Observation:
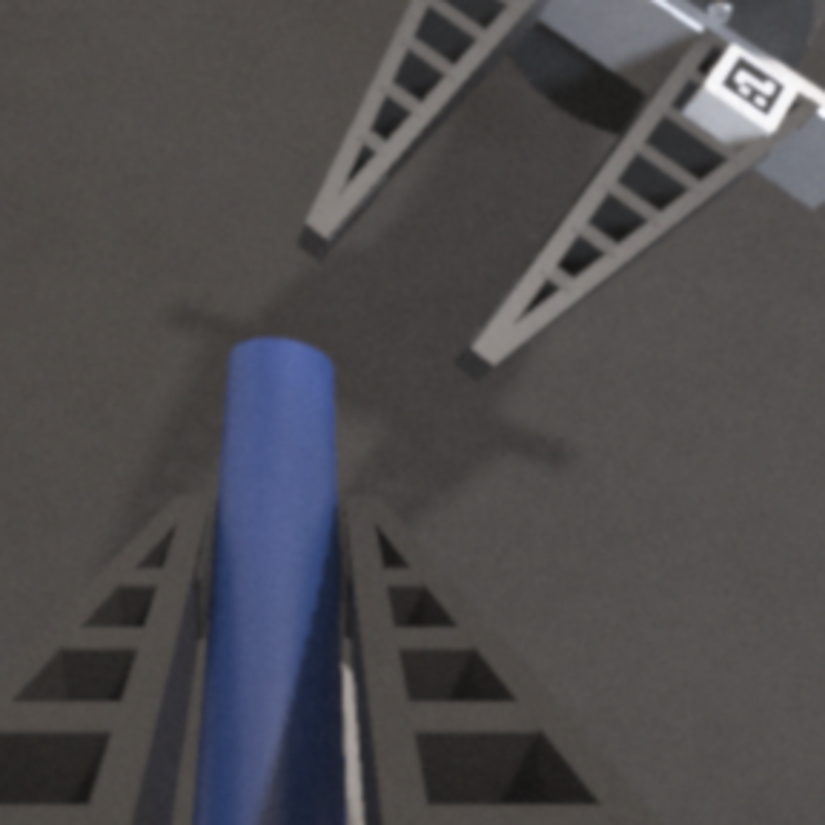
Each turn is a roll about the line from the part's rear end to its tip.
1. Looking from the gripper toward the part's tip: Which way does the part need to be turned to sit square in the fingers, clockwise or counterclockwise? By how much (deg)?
counterclockwise, 17°
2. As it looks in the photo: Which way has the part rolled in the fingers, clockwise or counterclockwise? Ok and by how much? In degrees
clockwise, 17°
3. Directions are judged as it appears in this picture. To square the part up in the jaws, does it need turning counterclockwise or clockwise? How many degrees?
counterclockwise, 17°
